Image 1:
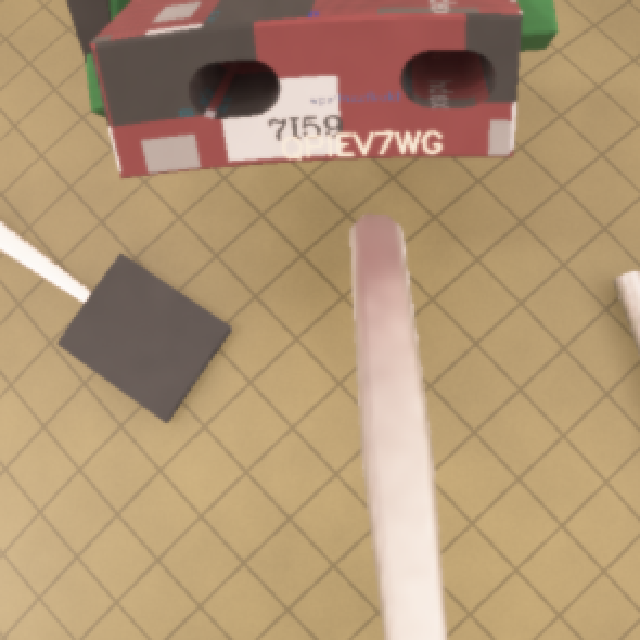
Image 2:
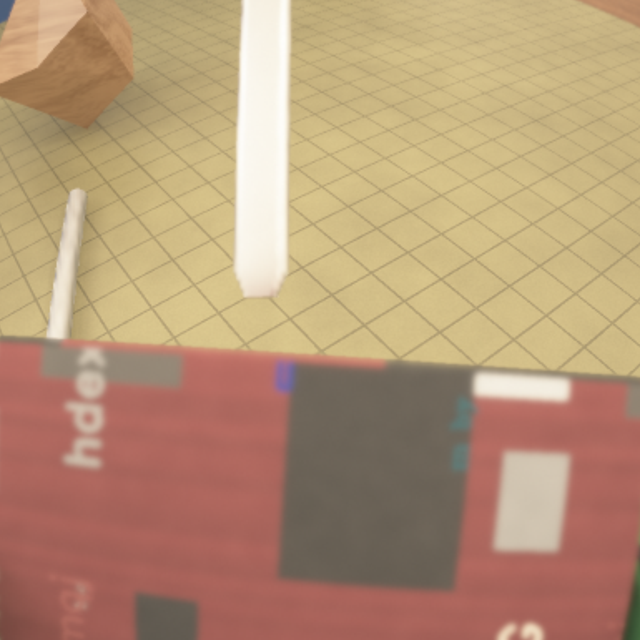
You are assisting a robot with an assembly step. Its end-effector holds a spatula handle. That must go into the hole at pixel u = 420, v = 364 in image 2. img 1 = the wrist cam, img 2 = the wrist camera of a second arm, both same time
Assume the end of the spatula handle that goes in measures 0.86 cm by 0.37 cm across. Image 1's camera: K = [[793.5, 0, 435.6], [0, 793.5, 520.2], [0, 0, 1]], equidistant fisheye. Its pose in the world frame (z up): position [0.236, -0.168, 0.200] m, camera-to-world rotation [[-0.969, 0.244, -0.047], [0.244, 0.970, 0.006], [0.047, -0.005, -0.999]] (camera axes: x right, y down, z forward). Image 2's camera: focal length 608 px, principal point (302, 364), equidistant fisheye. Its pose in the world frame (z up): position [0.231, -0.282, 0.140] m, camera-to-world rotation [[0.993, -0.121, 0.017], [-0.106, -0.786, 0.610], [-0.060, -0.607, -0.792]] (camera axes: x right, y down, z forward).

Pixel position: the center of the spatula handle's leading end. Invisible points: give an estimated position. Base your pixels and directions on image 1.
(375, 219)
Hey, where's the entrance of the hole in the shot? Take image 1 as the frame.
(234, 89)
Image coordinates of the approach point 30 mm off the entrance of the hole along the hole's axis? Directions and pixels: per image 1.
(196, 173)
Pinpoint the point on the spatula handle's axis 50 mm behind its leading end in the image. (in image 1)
(395, 436)
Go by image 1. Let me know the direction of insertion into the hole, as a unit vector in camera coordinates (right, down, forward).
[-0.04, -0.80, 0.60]
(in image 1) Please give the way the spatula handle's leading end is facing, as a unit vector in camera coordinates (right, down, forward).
[-0.10, -0.80, 0.60]
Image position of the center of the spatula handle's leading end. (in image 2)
(260, 297)
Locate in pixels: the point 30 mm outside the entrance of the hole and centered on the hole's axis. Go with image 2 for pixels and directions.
(430, 111)
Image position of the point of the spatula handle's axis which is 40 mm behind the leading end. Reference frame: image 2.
(264, 59)
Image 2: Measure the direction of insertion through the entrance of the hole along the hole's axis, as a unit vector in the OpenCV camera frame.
[-0.07, 1.00, -0.01]
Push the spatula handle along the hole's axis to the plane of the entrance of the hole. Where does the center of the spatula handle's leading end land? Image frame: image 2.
(256, 355)
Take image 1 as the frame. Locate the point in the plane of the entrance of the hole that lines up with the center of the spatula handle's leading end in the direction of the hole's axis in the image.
(376, 194)
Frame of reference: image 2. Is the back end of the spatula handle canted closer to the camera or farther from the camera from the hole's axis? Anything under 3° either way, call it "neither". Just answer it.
neither
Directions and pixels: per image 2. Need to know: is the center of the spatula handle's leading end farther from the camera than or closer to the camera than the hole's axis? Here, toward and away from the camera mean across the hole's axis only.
Farther
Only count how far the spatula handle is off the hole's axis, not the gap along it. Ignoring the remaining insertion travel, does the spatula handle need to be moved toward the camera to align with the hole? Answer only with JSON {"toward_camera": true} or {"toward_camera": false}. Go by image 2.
{"toward_camera": true}
